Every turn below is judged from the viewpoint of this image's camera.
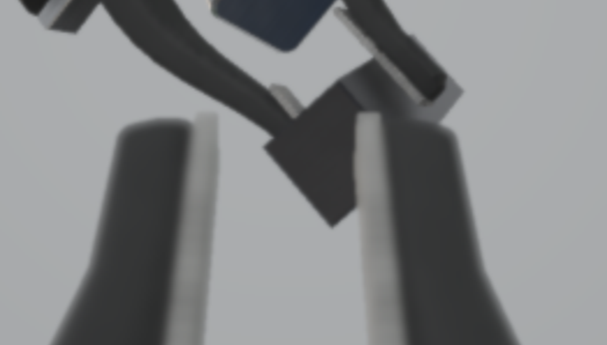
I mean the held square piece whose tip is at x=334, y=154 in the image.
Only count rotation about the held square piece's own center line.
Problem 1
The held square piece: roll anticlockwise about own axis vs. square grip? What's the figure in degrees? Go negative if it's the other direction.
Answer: -7

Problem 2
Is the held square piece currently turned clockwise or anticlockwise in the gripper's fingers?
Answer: clockwise
